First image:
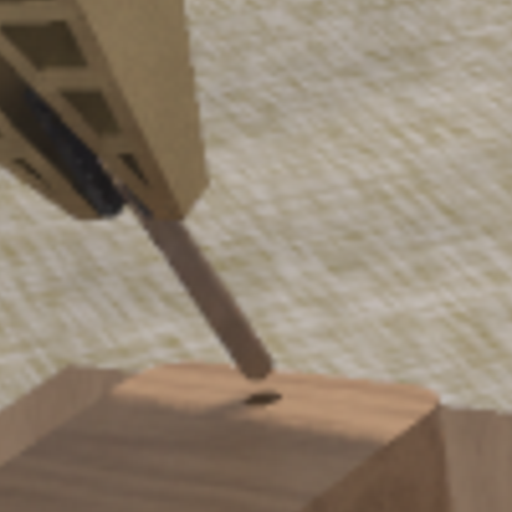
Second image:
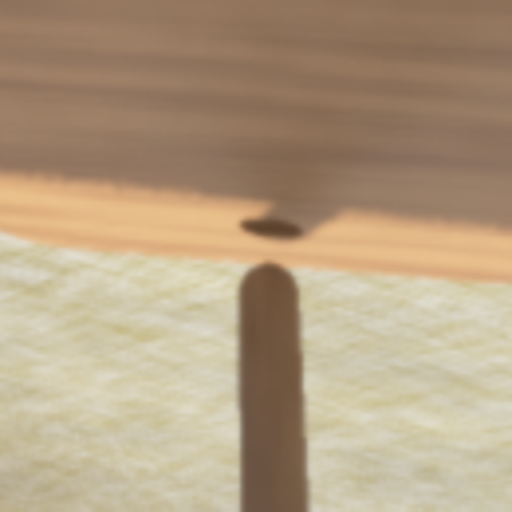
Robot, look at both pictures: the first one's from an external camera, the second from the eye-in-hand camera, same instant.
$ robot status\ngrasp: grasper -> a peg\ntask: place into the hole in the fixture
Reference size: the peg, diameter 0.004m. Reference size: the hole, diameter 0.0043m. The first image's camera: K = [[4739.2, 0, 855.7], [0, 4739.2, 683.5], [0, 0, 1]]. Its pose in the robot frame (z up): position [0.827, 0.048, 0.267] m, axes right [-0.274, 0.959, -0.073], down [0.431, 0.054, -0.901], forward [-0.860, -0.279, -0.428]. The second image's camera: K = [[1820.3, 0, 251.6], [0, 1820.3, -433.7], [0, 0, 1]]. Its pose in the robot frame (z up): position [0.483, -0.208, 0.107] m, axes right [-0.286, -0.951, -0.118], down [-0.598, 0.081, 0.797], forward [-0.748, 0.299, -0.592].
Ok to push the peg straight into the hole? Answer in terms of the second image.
Not yet. Swing the peg's rear end 6.5° left and 24.8° away from the camera, pivoting on its leading end. Move the peg 0.9 mm toward the camera. Then push it straight in.
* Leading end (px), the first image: [264, 376]
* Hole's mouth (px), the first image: [262, 399]
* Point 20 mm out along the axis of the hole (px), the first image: [239, 234]
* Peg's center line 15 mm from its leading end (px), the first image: [201, 281]
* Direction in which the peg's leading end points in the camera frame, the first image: [0.39, 0.67, 0.63]
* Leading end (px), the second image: [268, 270]
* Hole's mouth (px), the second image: [270, 228]
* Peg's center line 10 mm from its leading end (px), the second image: [271, 405]
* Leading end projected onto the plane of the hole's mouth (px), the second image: [272, 232]
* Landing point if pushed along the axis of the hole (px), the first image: [266, 396]

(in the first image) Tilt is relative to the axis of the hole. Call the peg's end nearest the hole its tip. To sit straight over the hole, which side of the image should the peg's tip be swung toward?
Left

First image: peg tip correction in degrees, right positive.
-21.7
